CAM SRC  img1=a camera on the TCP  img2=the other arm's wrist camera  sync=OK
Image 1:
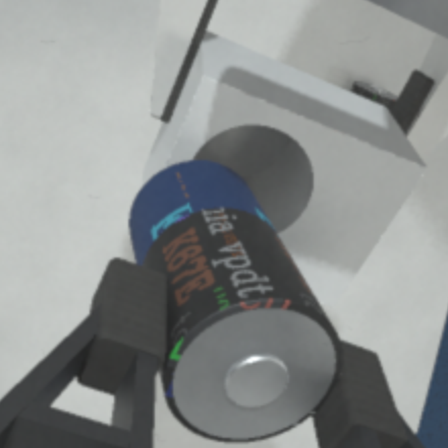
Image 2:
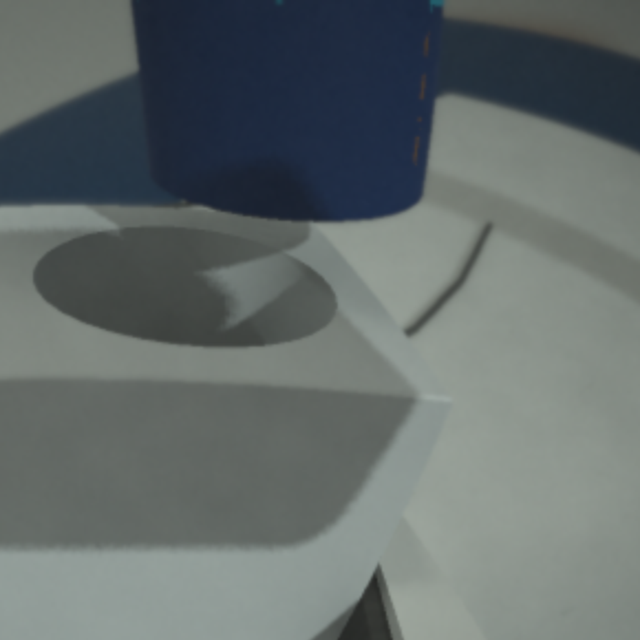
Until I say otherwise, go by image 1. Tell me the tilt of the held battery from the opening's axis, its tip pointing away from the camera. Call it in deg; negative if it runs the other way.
1.1
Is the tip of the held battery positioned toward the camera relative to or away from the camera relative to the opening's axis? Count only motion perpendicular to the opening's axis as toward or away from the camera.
Away
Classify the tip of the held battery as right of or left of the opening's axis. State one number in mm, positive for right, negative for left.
-12.1
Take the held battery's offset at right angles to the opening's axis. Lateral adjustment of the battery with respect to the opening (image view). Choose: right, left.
Right
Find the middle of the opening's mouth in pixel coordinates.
(249, 186)
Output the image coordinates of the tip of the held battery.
(192, 220)
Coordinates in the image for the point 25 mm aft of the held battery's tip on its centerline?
(218, 285)
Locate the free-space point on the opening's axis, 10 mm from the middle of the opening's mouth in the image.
(253, 208)
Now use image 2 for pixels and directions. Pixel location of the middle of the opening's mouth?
(186, 273)
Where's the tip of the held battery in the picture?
(286, 171)
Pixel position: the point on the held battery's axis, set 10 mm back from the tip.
(287, 72)
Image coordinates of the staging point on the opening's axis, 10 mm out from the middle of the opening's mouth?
(196, 165)
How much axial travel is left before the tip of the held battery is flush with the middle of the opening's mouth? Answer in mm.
8.7 mm
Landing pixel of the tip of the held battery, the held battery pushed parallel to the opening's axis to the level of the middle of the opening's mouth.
(273, 252)
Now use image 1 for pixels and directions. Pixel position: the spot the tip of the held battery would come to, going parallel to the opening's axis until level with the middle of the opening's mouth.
(192, 200)
